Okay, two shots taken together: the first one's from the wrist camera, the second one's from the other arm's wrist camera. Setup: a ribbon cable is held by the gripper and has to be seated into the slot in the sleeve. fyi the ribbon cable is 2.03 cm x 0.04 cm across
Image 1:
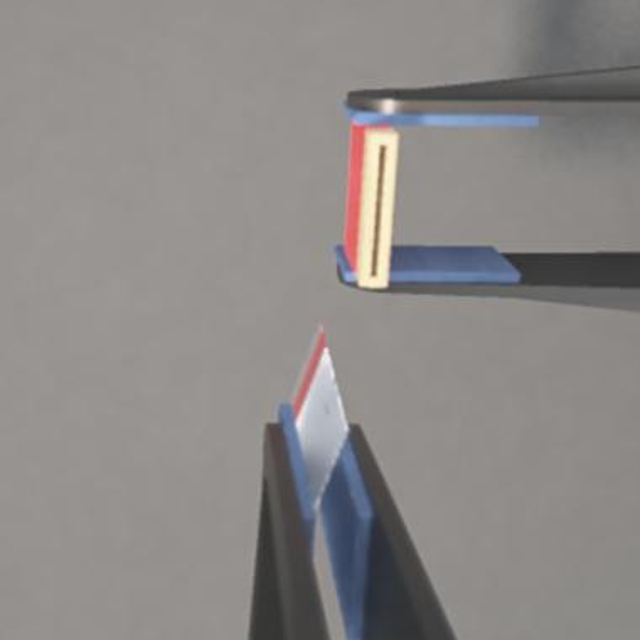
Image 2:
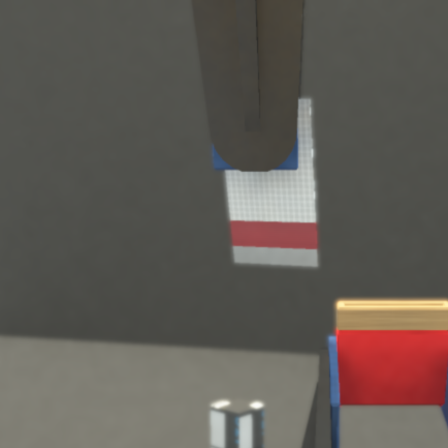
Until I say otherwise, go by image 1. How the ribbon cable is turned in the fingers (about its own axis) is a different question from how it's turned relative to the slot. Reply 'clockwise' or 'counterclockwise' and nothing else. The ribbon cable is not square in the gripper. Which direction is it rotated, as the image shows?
clockwise

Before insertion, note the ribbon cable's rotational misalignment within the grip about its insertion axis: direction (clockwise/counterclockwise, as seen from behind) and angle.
Clockwise, 17°

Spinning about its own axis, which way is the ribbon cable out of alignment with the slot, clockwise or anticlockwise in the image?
It's out clockwise.

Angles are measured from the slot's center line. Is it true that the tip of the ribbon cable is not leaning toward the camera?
No

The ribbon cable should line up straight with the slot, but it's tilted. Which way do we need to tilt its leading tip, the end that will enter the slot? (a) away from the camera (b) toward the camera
a

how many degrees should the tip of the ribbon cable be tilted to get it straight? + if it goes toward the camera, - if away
-3°

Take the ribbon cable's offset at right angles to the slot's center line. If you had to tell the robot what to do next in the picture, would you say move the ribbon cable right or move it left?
I'd say move it right.

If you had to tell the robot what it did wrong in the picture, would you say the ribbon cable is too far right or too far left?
I'd say it's too far left.

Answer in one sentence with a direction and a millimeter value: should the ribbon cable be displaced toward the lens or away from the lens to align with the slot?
It should be displaced 20.3 mm toward the lens.
